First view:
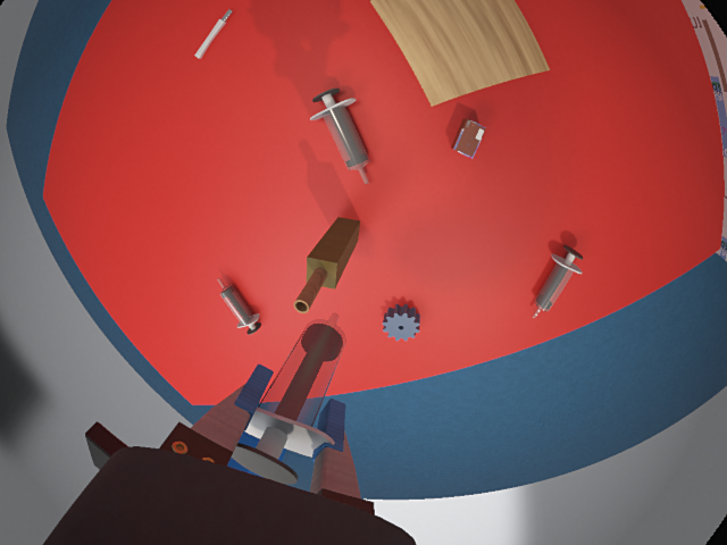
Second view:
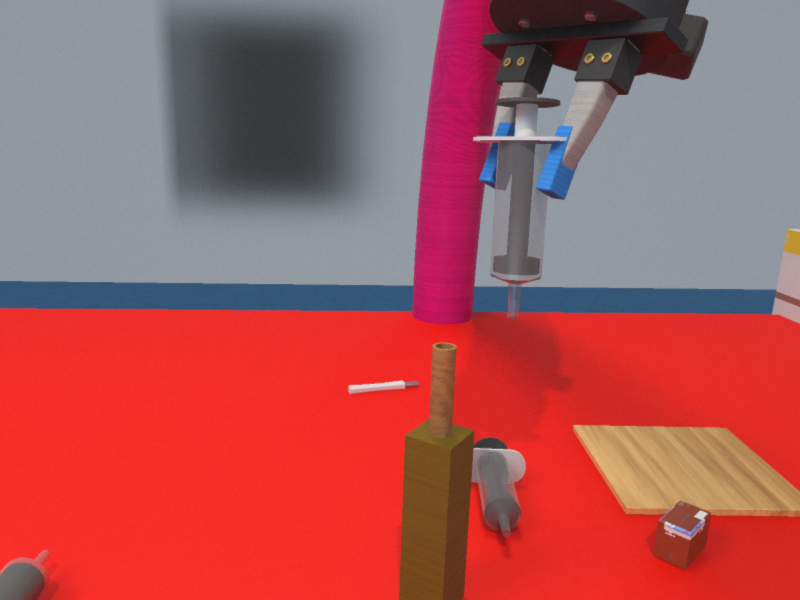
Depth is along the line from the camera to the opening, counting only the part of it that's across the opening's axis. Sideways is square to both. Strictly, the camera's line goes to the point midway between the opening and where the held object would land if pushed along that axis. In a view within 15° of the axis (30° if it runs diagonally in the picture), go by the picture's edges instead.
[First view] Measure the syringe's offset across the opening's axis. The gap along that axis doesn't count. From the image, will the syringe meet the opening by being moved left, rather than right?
Yes
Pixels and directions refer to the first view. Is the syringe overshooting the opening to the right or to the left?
right
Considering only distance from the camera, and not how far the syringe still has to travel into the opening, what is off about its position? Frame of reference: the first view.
It is too close to the camera
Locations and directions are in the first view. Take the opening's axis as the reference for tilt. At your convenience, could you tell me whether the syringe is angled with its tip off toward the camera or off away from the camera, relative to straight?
Away
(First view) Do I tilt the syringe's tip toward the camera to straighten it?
Yes.
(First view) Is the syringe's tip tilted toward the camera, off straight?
No.
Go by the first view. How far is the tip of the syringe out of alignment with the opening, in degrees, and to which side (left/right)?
2.6 degrees, right
